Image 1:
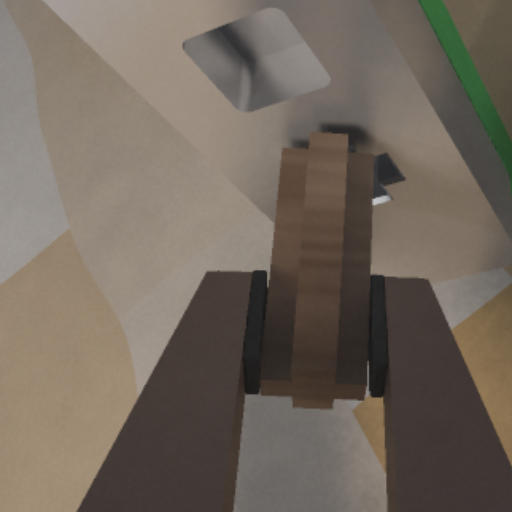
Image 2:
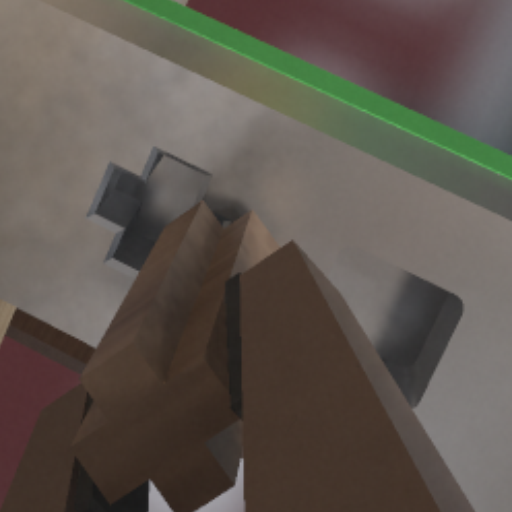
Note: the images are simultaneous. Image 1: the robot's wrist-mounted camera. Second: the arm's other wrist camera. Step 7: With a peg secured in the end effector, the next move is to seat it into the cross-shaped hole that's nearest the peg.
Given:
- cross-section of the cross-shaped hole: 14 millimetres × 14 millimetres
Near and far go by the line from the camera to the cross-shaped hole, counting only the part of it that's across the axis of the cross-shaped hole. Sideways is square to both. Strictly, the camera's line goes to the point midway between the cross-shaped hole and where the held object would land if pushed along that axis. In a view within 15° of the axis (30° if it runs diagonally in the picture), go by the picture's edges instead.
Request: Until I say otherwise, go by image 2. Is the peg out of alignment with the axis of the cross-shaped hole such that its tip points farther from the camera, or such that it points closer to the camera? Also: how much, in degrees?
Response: 2° farther

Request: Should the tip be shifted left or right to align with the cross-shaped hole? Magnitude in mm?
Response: 8.4 mm left

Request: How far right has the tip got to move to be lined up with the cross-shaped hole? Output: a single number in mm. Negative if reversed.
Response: -8.4

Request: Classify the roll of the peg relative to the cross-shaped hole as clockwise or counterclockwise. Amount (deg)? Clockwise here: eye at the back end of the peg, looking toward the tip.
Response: 29° clockwise

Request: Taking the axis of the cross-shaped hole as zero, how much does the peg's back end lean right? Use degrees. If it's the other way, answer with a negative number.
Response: 0

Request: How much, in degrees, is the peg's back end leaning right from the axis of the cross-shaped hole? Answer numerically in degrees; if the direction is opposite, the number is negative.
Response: 0

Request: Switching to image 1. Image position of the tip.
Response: [328, 162]

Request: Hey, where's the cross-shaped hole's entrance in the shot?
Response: [352, 179]

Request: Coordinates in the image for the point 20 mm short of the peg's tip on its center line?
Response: [320, 280]

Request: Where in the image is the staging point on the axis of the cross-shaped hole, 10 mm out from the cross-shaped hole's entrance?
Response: [351, 232]

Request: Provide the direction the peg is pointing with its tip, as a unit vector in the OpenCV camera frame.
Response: [0.02, -0.88, 0.47]

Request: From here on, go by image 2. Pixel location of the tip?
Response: [219, 262]

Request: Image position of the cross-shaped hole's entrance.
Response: [157, 219]

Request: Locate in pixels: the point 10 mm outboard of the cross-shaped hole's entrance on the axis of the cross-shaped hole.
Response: [137, 252]

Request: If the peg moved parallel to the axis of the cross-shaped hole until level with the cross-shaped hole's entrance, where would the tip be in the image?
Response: [222, 253]

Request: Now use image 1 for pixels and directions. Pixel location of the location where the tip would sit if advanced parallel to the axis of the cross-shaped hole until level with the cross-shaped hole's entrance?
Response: [328, 148]
